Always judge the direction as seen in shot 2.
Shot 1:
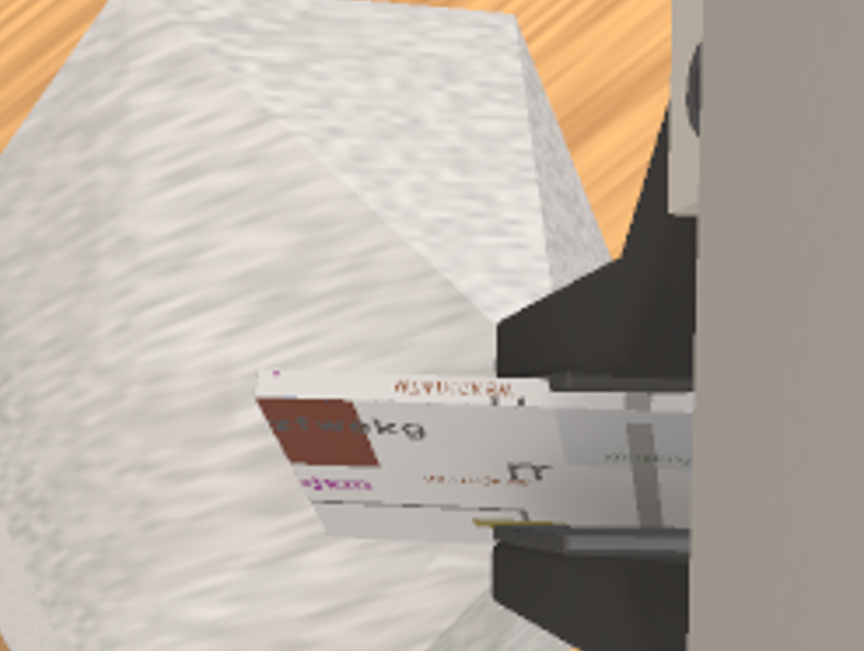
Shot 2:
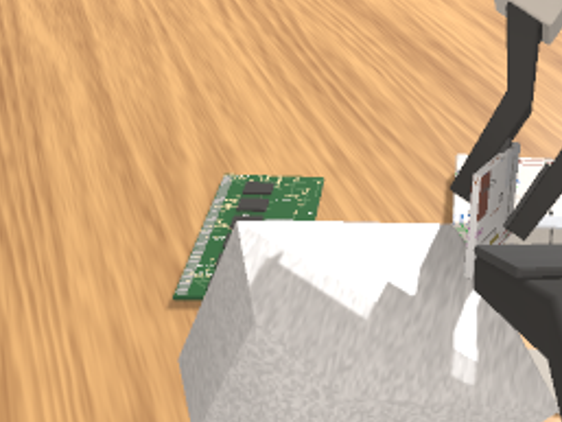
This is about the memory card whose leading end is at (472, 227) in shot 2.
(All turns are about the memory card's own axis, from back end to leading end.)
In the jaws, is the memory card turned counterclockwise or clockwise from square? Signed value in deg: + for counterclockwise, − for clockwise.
26

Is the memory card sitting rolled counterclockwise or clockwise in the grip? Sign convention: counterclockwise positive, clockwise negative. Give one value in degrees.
26
